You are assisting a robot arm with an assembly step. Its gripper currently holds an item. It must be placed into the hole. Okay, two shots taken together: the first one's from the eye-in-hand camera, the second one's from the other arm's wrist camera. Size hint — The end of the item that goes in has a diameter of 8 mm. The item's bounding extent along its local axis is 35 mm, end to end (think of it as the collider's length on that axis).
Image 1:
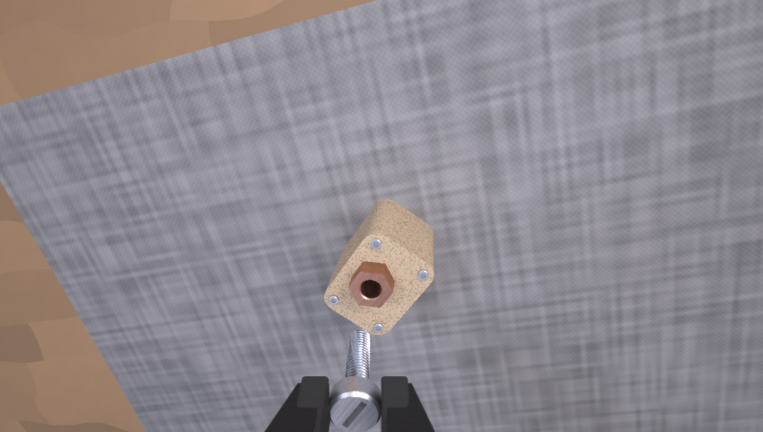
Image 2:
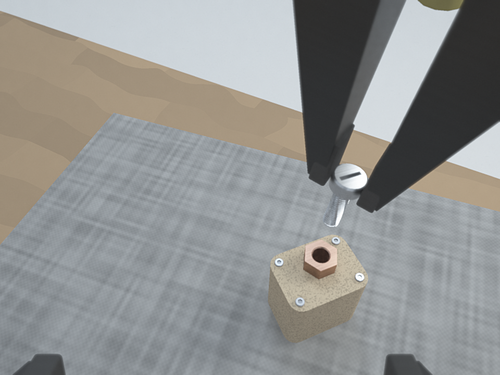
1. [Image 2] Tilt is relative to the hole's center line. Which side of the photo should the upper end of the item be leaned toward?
The left.
